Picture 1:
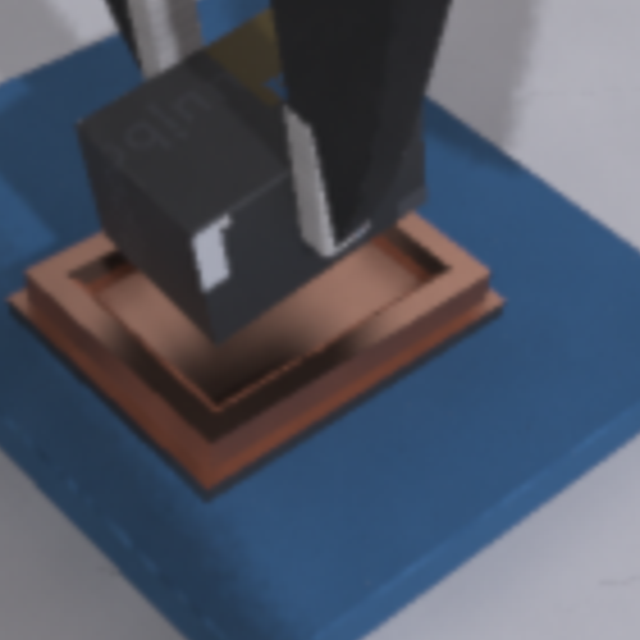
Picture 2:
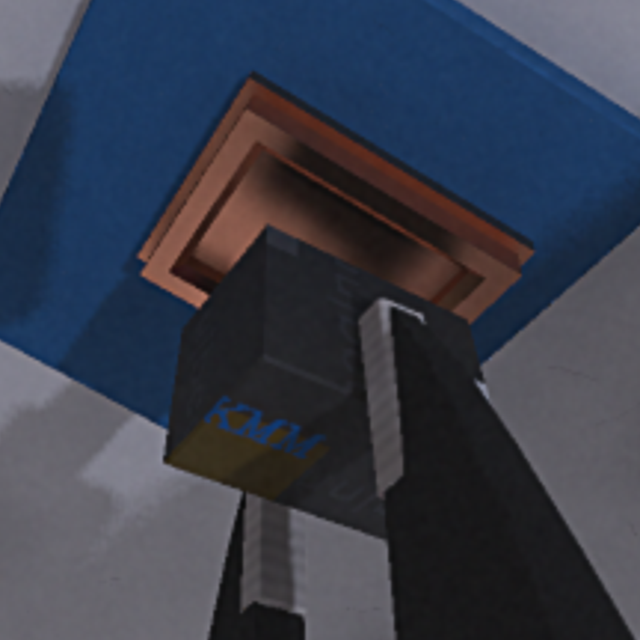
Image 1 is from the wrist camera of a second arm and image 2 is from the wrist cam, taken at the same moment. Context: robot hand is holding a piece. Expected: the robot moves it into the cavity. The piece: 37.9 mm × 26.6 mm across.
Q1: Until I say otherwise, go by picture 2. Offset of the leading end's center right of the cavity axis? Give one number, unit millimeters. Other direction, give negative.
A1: 2.1
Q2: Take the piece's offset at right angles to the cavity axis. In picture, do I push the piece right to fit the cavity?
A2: No
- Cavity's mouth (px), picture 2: (319, 275)
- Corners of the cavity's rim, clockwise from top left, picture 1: (84, 275), (302, 162), (434, 267), (217, 397)
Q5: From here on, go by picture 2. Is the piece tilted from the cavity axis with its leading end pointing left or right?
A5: Left
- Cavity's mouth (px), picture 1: (262, 271)
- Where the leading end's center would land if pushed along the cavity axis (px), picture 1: (263, 282)
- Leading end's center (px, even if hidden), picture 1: (266, 221)
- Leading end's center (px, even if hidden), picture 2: (323, 321)
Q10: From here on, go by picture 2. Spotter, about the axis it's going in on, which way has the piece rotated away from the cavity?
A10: Clockwise
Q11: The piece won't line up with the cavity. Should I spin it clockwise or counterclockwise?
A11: Spin it 2° counterclockwise.
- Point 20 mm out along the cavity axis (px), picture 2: (303, 358)
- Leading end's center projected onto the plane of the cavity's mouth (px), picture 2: (332, 272)
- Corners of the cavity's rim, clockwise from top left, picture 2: (260, 155), (469, 279), (370, 377), (181, 270)
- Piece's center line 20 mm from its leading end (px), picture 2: (330, 432)
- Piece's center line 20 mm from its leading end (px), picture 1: (251, 126)
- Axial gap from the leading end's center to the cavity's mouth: 12.4 mm
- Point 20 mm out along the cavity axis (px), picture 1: (268, 170)
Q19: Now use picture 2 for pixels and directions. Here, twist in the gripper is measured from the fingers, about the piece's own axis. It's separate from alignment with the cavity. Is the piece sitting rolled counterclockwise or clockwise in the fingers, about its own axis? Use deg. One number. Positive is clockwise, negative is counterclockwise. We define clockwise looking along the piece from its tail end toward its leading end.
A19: 2
